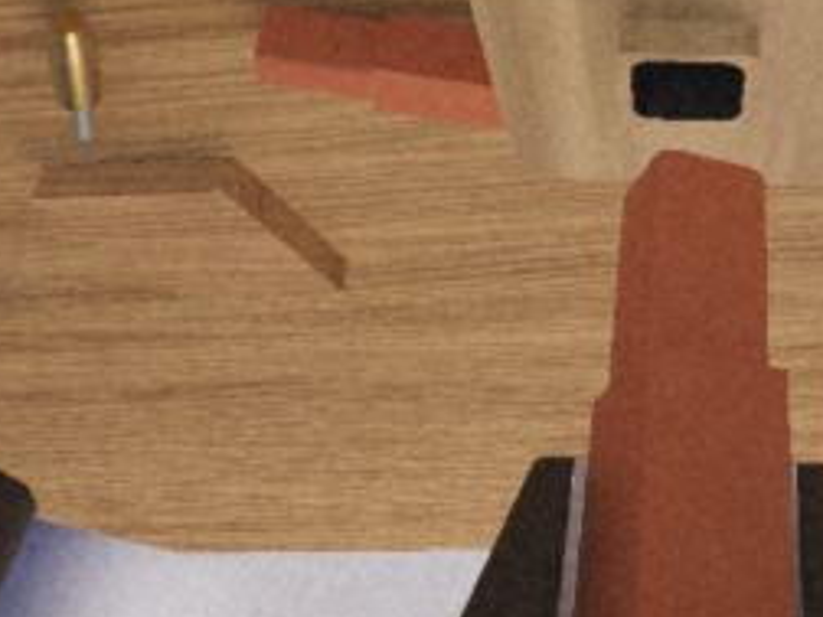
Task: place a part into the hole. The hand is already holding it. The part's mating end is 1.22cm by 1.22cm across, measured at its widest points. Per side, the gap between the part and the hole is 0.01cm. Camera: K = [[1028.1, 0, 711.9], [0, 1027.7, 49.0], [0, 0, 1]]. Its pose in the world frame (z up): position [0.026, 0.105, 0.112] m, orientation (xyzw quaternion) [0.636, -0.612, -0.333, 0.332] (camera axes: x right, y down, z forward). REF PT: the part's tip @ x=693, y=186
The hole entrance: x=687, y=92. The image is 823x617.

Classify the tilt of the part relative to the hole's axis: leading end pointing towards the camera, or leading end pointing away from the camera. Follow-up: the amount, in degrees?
4° away
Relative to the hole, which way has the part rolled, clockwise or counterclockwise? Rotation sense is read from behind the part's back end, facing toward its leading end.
clockwise
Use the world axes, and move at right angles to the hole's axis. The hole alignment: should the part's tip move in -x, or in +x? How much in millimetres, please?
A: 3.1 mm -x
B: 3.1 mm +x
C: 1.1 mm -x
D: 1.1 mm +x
C
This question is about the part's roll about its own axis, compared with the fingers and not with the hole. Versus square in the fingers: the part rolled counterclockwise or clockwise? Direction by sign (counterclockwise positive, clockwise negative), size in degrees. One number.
-22
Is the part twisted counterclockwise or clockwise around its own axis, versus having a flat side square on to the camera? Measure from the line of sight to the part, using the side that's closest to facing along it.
clockwise
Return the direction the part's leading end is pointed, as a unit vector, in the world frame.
[-0.08, 0.00, -1.00]
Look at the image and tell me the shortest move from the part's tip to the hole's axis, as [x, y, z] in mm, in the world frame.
[-1.1, 1.0, 0.0]
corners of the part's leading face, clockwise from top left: x=661, y=145, x=769, y=172, x=722, y=223, x=621, y=199
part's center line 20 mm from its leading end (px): x=687, y=378
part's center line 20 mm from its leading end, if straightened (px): x=687, y=383
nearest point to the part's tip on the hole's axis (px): x=684, y=190
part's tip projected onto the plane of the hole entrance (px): x=696, y=87
